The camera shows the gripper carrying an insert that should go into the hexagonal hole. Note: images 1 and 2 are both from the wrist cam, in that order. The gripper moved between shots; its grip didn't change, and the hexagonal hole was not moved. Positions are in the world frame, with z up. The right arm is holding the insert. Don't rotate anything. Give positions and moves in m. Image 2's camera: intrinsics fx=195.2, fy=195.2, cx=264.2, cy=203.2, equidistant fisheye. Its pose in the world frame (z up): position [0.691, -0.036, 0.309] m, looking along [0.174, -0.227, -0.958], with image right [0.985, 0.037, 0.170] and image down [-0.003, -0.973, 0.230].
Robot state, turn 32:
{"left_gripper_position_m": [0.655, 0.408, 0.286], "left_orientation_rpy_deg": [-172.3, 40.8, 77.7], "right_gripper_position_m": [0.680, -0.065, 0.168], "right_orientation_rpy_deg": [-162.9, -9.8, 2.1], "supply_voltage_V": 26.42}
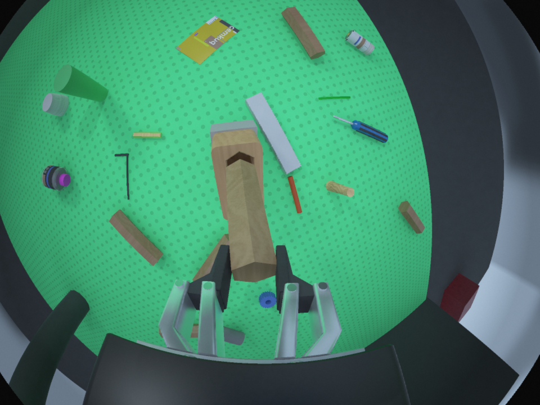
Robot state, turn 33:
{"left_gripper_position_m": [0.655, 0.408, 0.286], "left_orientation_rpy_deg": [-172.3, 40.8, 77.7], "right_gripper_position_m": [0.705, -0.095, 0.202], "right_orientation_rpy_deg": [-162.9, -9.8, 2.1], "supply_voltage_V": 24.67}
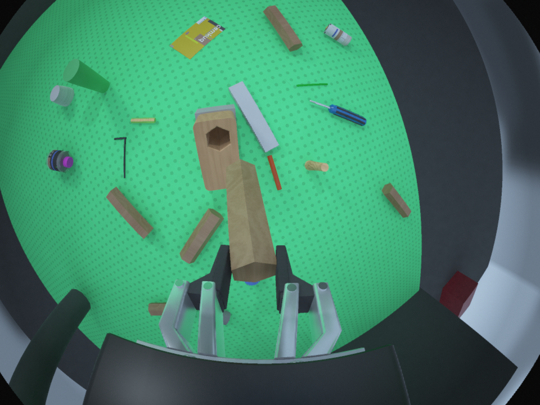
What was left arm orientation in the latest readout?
[-172.3, 40.8, 77.7]
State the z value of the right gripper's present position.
0.202
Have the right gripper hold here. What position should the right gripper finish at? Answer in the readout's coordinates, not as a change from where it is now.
[0.705, -0.095, 0.202]
